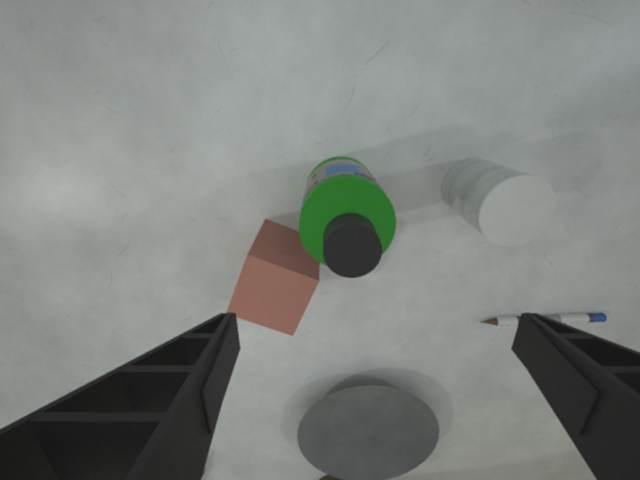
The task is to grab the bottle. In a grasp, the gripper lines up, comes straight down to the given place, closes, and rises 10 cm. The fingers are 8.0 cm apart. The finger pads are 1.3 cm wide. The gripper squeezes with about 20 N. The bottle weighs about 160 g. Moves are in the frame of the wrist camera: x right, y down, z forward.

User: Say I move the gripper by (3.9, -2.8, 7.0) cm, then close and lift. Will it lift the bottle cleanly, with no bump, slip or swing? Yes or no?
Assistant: No

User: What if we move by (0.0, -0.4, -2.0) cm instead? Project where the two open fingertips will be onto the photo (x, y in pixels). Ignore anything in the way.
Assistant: (216, 337) and (569, 337)

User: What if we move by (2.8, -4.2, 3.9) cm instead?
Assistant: (331, 201) and (526, 201)

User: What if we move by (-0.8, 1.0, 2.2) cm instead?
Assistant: (231, 342) and (454, 342)

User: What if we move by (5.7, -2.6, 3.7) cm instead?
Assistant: (401, 239) and (600, 239)

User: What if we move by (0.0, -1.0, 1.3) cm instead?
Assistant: (248, 288) and (491, 288)
